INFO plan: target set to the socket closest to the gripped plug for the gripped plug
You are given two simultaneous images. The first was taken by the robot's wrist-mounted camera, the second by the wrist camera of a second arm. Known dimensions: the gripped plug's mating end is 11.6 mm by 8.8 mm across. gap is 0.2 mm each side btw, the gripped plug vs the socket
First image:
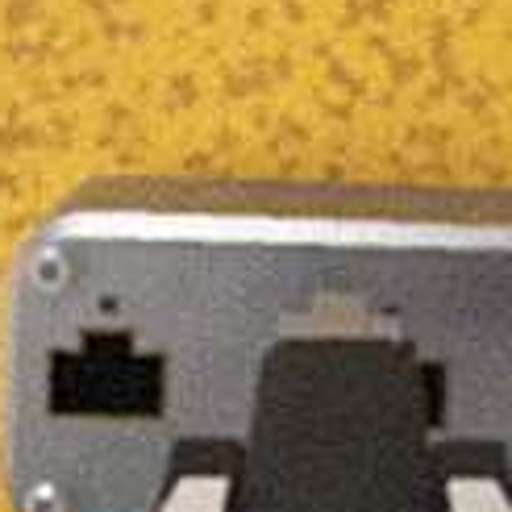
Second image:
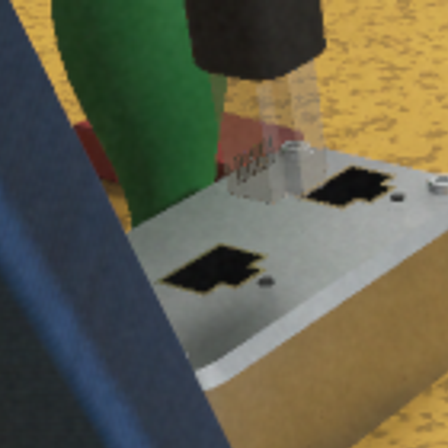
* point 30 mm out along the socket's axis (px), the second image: x=172, y=25
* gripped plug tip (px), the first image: x=338, y=347
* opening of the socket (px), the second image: x=212, y=269
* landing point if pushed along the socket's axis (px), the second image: x=290, y=266
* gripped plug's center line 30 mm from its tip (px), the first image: x=338, y=471
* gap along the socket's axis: 11.0 mm
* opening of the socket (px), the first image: x=387, y=394
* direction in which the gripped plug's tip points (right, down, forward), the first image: [0.00, -0.09, 1.00]
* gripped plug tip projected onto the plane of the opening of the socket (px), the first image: x=339, y=314
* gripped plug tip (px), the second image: x=279, y=182
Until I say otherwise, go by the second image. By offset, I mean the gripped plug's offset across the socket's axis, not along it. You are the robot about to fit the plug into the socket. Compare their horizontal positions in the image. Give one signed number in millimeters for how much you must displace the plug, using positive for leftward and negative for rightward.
+9.7 mm
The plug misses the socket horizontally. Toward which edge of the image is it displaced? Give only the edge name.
right
